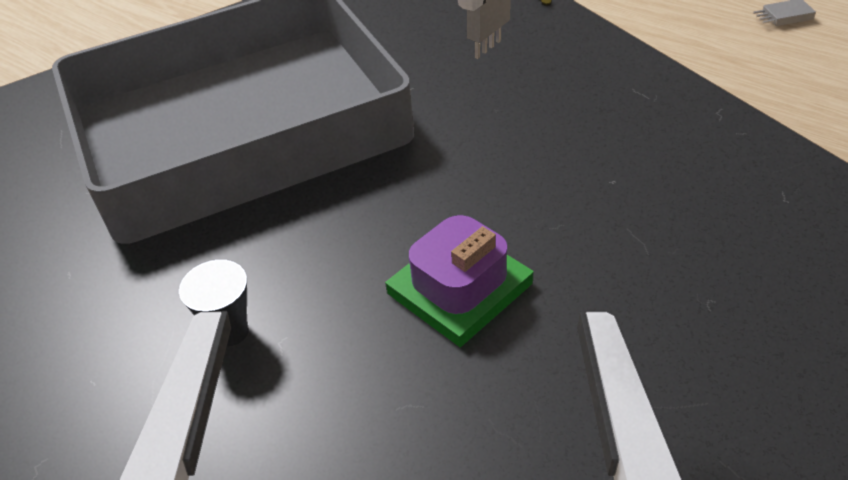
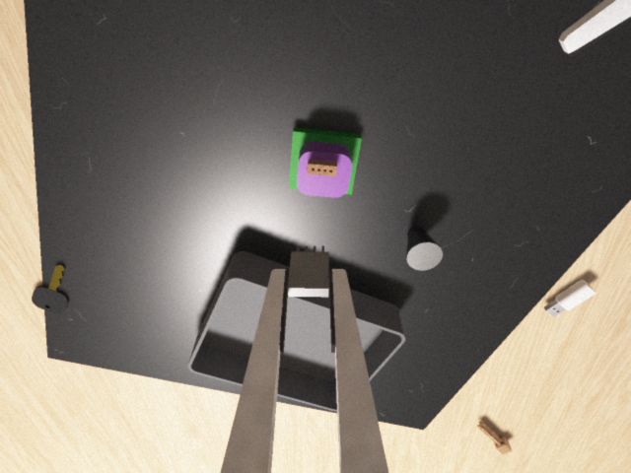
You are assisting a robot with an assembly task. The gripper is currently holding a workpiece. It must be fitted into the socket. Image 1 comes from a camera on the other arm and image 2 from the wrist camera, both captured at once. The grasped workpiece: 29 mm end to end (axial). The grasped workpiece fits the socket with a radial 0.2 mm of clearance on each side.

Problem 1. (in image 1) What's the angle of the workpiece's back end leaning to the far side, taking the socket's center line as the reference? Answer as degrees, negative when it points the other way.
-0.3

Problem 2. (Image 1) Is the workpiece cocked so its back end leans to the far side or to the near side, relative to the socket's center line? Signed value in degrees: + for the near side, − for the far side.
0.3

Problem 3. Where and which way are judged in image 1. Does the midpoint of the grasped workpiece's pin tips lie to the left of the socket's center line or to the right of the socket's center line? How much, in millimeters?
5.9 mm right

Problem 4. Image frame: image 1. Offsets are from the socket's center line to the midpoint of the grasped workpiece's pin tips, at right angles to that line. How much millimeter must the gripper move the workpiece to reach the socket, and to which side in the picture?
5.9 mm to the left

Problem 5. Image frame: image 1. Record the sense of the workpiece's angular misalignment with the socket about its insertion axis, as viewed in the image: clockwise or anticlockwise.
anticlockwise

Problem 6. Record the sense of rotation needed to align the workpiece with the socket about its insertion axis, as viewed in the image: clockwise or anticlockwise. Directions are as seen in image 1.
clockwise

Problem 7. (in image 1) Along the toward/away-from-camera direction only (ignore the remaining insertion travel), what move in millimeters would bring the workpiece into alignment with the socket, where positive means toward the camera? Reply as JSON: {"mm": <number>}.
{"mm": 2.9}

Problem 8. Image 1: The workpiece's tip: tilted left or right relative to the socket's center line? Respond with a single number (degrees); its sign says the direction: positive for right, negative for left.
-1.8

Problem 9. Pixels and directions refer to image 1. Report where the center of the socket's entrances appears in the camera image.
[473, 242]

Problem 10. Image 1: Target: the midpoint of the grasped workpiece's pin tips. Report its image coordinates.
[487, 49]

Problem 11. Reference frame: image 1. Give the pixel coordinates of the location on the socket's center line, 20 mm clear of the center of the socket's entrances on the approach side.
[472, 202]

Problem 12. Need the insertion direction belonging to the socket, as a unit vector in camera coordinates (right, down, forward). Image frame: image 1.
[0.07, 0.69, 0.72]

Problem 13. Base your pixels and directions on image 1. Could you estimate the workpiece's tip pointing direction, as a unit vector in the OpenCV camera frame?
[0.04, 0.69, 0.72]

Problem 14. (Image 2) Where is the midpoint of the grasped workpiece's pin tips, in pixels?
[310, 246]

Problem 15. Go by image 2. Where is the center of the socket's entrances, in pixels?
[322, 170]

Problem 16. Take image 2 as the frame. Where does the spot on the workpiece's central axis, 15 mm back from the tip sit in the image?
[309, 268]

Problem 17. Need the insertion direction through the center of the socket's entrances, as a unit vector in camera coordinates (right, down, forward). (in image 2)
[0.00, -0.57, 0.82]

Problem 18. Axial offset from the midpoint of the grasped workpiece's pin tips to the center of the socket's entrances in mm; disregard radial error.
78.6 mm

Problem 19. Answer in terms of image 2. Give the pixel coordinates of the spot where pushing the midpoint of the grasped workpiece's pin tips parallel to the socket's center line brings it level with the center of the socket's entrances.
[312, 165]

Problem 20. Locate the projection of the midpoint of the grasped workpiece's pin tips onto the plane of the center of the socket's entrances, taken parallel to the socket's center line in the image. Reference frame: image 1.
[489, 236]
